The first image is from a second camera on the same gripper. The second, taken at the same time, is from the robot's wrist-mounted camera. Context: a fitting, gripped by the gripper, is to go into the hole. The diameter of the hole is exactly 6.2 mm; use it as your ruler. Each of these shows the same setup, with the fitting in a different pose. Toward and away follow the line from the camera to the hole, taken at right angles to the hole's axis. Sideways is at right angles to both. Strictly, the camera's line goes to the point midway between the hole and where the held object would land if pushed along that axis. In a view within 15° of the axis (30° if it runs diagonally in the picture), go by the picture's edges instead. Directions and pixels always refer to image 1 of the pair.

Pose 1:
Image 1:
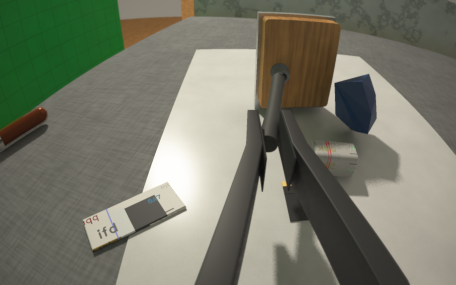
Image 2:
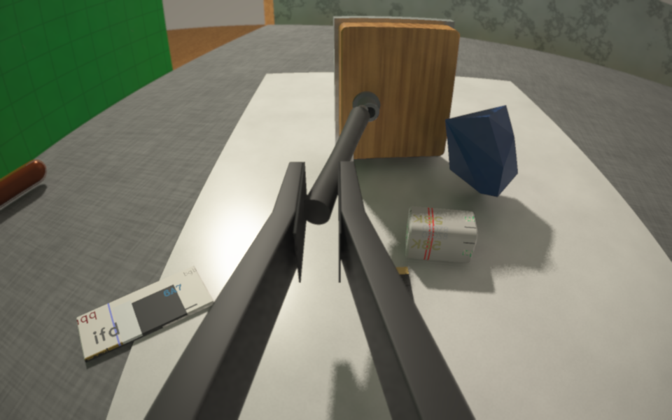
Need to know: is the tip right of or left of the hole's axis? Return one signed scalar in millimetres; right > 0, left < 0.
-2
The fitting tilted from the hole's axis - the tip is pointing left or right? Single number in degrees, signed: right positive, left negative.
+14.2

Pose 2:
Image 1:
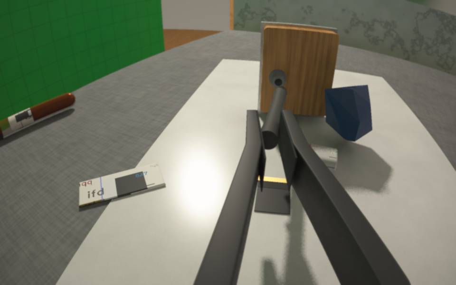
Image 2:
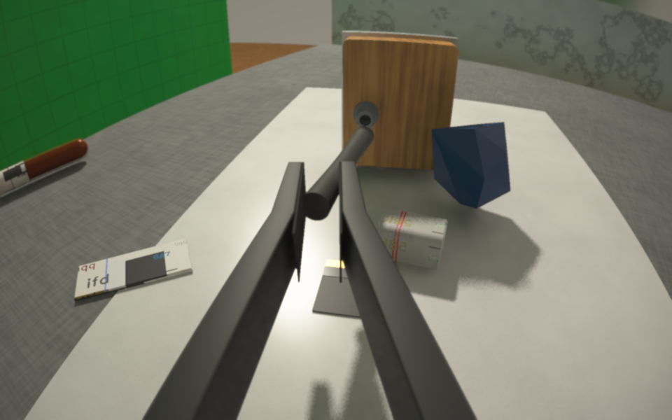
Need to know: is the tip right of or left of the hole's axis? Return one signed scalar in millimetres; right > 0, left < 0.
+1
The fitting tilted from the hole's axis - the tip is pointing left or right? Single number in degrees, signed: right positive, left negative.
+7.1
